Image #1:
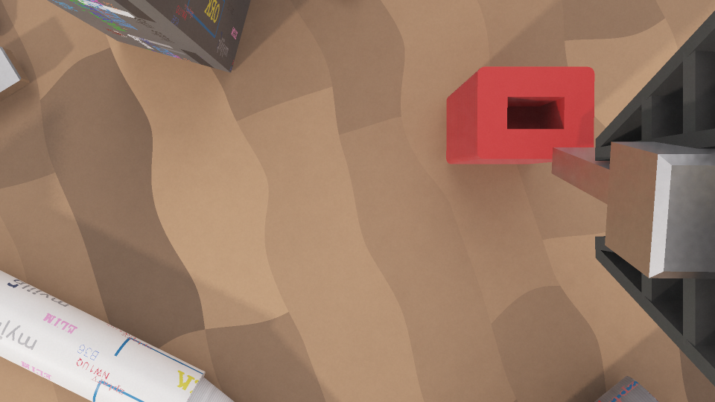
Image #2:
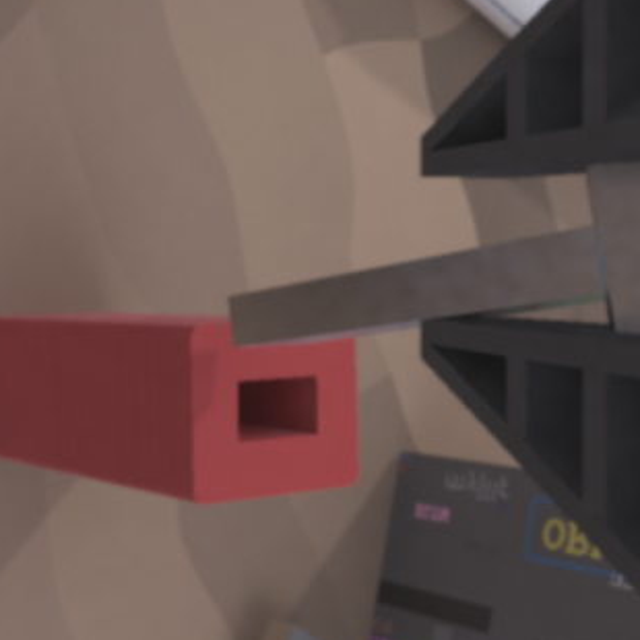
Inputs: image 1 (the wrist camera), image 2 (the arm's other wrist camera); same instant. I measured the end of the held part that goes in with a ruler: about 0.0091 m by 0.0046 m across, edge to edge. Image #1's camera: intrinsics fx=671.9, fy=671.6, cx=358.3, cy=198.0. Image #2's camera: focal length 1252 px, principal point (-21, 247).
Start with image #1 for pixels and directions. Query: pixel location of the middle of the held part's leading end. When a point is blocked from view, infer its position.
(577, 160)
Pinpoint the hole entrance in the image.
(535, 112)
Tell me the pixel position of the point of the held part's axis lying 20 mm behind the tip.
(615, 175)
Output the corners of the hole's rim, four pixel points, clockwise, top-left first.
(507, 96), (564, 96), (564, 129), (507, 129)
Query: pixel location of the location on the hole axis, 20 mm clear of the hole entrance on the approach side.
(571, 99)
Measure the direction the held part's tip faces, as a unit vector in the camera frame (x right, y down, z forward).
[0.05, -0.17, 0.98]
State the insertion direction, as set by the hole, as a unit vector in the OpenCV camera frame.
[0.00, -0.03, 1.00]
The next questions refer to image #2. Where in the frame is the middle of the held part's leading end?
(263, 321)
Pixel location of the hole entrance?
(278, 408)
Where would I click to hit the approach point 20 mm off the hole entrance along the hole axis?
(448, 428)
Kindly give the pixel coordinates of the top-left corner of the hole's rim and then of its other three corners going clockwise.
(236, 380), (317, 375), (318, 434), (238, 442)
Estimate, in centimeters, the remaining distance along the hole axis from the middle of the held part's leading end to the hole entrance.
0.49 cm
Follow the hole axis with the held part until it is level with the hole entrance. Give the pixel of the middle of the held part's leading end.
(228, 319)
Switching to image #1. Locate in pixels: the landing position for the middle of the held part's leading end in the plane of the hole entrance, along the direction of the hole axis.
(569, 161)
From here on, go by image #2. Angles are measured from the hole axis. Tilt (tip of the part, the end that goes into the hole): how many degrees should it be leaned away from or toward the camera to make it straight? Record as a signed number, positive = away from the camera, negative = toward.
2.0°
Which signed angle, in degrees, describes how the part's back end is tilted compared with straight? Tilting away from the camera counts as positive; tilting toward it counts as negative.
+2.0°
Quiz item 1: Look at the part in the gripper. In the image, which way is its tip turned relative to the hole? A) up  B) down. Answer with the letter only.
B
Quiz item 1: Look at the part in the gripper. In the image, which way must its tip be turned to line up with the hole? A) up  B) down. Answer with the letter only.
A
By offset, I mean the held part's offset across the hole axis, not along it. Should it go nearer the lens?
No
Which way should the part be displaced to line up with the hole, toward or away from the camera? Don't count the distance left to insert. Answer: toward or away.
away
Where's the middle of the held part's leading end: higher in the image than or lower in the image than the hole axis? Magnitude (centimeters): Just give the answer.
0.80 cm higher
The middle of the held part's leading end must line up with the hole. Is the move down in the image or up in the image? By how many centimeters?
0.80 cm down
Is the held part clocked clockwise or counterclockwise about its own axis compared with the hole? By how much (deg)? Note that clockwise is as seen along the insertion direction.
0.0°
